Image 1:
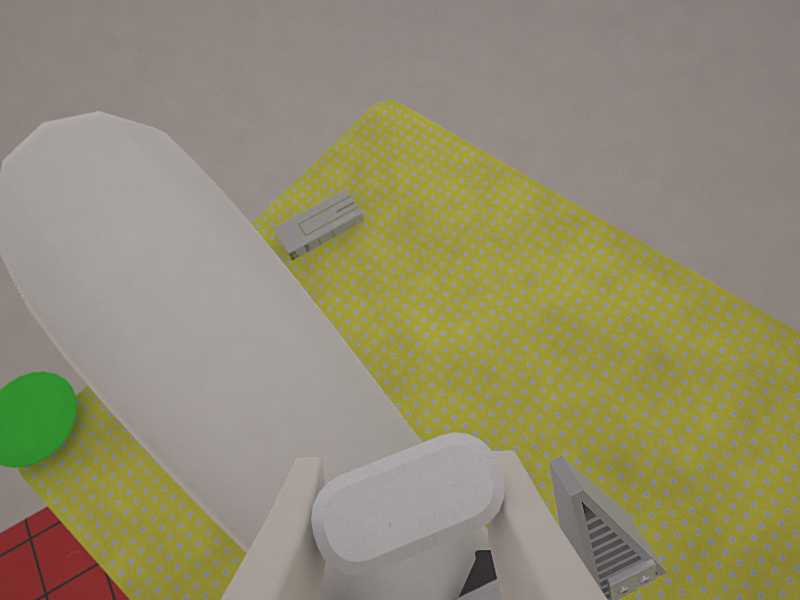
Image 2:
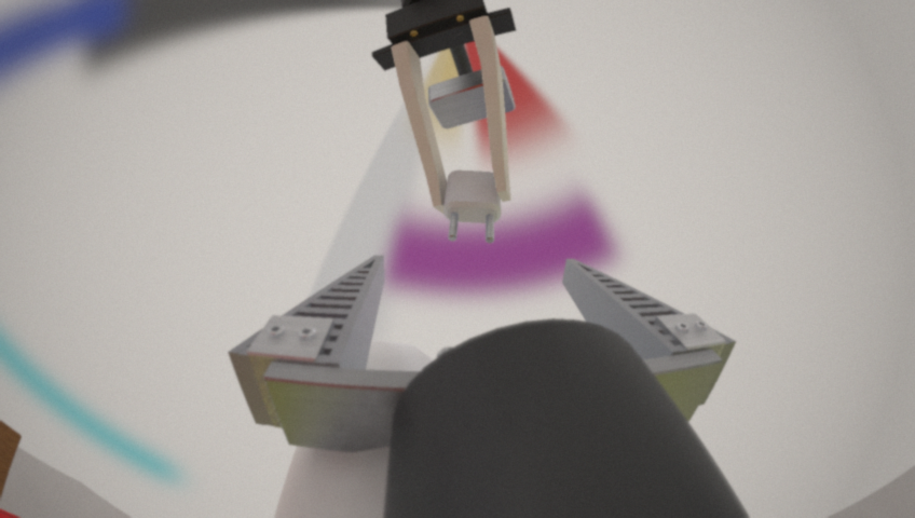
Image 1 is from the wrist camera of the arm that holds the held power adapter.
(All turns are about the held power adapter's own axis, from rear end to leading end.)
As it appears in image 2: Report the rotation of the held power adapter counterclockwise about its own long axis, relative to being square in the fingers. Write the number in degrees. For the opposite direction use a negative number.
-19
